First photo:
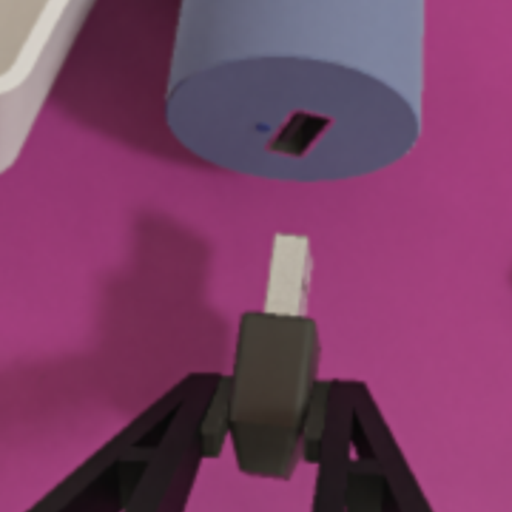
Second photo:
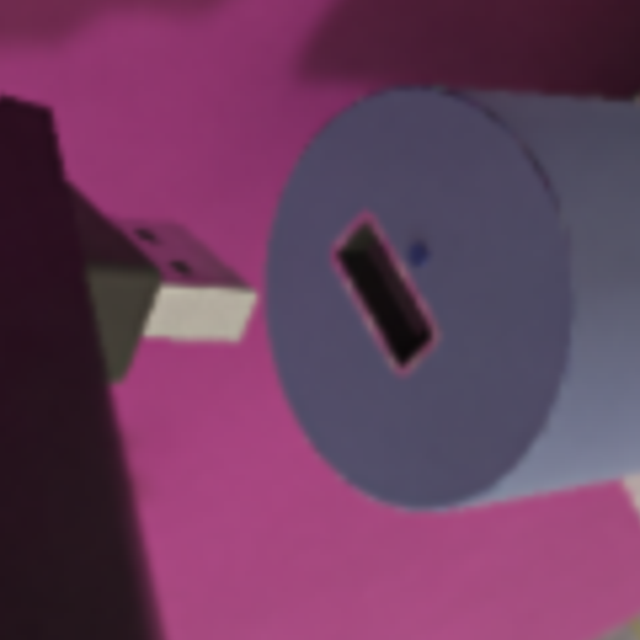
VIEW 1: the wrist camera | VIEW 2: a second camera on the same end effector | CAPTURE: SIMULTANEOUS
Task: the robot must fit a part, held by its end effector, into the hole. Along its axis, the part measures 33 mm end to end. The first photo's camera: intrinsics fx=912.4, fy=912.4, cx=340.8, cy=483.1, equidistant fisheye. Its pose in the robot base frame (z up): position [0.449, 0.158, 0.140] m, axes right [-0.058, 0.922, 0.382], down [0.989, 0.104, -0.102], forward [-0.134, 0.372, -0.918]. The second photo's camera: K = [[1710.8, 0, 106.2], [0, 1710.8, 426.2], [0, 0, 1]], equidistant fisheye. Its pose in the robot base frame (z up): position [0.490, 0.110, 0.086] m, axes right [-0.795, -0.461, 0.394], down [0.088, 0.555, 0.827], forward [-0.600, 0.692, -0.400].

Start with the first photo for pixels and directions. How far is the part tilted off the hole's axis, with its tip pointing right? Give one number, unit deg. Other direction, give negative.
3

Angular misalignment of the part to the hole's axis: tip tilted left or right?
Right

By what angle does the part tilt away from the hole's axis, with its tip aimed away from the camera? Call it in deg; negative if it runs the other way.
-5

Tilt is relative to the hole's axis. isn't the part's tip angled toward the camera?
yes

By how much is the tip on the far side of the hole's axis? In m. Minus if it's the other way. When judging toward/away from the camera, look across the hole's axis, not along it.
0.004

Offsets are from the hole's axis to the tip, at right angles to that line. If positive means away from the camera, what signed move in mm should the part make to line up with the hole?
-4 mm

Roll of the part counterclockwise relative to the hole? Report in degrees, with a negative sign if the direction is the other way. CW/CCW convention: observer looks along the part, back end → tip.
23
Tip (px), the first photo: (294, 248)
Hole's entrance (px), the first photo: (298, 134)
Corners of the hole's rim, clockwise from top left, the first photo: (296, 110), (331, 119), (300, 156), (267, 149)
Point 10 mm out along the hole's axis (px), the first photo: (293, 195)
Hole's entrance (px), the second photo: (384, 293)
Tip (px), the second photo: (210, 280)
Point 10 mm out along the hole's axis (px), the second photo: (300, 297)
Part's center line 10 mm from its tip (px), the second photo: (110, 273)
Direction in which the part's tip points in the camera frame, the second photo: [0.82, 0.00, 0.58]
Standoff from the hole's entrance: 0.016 m
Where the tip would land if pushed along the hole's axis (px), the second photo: (352, 274)
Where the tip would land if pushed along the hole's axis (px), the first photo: (302, 148)
